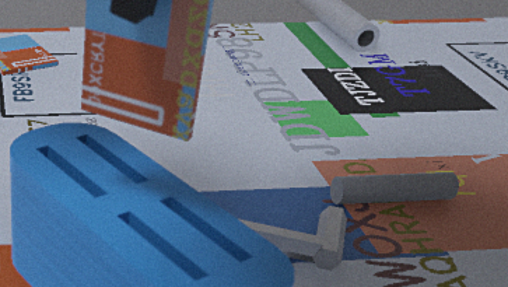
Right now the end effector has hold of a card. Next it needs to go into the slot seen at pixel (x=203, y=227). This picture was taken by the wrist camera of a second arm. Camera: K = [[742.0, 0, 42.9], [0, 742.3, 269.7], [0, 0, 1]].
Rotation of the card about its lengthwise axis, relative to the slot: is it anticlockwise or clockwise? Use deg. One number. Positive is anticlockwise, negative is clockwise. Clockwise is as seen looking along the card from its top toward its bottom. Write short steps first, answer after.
Across its bottom, its midline runs from (83, 108) to (189, 140)
Matched to the slot, that would run from (100, 100) to (172, 149)
So it's rolled about 26° anticlockwise
Answer: 26

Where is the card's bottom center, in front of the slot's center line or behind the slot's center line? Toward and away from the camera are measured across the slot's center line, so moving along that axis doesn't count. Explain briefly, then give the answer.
Bottom at (134, 123), slot at (203, 227)
Gap along the axis ≈ 18.3 mm
Pushed straight in, it lands at (127, 200)
Its miss has a component of 17.7 px away from the viewer
Scale that way ≈ 2.61 px/mm
Offset = 17.7 / 2.61 = 6.8 mm
Answer: Behind

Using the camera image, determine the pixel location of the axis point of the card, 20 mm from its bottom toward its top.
(144, 25)

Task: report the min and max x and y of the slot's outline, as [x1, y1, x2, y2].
[158, 196, 253, 262]

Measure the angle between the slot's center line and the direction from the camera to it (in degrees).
56 deg

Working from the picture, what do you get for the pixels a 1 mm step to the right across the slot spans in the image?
4.9

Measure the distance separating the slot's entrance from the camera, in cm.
15.7 cm

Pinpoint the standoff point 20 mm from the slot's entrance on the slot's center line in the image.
(218, 140)
